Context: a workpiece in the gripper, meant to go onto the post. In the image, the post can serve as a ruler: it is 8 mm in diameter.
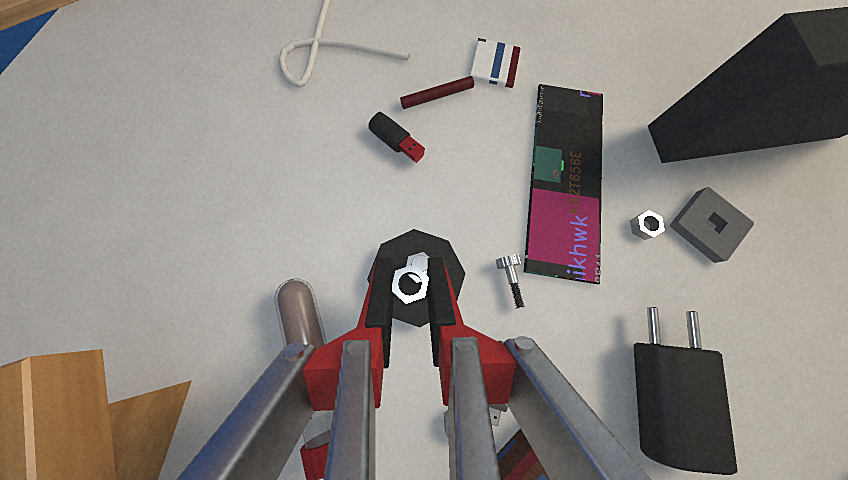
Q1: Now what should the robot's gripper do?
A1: Tilt the workpiece's tail end 2.3° right, pivoting on its leading end. Move the workpiece 4 mm right and 11 mm up in the image. Then slide it straight on.
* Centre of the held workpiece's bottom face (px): (410, 285)
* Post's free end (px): (420, 263)
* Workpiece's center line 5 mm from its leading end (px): (410, 284)
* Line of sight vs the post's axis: 9.8°
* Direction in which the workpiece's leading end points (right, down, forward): [0.01, 0.25, 0.97]
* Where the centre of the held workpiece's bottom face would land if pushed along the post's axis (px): (411, 288)
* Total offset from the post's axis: 11 mm
